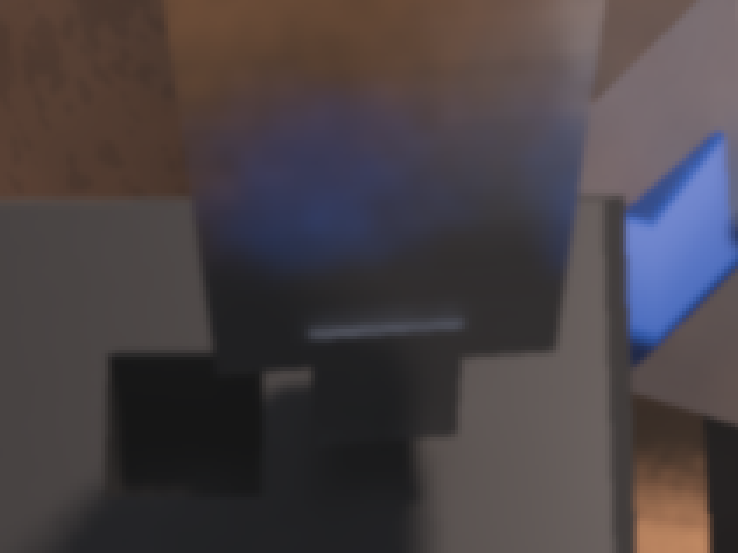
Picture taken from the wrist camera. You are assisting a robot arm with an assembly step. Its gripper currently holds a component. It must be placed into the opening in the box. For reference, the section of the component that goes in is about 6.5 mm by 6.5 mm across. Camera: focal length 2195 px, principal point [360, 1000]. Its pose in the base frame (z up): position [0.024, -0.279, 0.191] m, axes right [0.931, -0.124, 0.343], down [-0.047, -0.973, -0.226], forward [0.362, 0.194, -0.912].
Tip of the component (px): [381, 381]
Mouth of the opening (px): [183, 424]
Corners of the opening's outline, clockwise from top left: [108, 354], [262, 354], [260, 494], [103, 495]
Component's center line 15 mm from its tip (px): [380, 183]
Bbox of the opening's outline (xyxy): [103, 354, 262, 495]
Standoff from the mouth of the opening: 2 mm
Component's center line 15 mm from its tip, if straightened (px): [380, 183]
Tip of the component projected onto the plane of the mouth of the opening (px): [381, 407]
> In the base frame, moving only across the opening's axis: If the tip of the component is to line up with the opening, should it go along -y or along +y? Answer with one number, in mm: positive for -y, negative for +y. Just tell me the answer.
0
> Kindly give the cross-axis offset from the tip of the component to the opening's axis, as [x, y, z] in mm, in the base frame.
[-8.8, 0.3, -3.3]
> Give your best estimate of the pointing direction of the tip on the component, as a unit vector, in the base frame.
[0.35, -0.06, -0.94]
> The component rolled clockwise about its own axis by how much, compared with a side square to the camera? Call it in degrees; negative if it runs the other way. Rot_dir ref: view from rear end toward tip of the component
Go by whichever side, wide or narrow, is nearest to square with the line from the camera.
-4
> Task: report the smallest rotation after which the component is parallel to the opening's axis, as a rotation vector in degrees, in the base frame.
[0, 0, 0]
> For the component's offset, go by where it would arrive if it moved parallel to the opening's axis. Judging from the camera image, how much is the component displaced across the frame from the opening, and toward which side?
9 mm toward the right
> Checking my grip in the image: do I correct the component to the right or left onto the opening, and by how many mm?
Left, 9 mm
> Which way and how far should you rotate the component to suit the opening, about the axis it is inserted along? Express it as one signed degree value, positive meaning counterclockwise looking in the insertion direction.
-4°
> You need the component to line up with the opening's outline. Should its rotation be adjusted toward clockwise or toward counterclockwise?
It should be adjusted toward clockwise.
